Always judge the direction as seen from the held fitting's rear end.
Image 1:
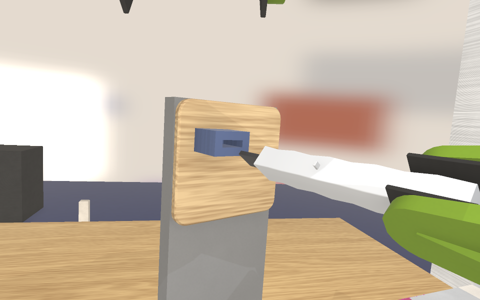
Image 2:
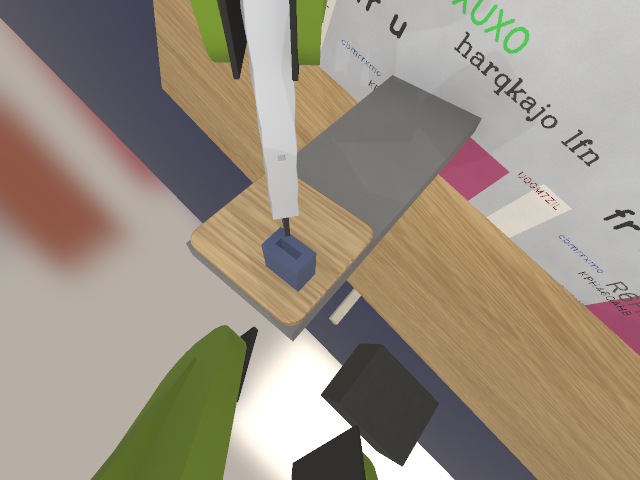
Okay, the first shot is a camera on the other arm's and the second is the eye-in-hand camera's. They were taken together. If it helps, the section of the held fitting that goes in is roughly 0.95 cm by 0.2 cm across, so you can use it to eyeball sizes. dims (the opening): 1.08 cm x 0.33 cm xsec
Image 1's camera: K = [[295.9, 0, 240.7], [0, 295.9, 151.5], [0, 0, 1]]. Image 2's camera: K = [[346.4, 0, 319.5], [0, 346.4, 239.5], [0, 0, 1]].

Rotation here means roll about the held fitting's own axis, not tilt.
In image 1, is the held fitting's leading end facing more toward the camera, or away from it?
away
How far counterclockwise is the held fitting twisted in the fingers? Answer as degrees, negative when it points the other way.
+13
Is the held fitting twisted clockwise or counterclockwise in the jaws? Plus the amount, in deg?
counterclockwise, 13 degrees
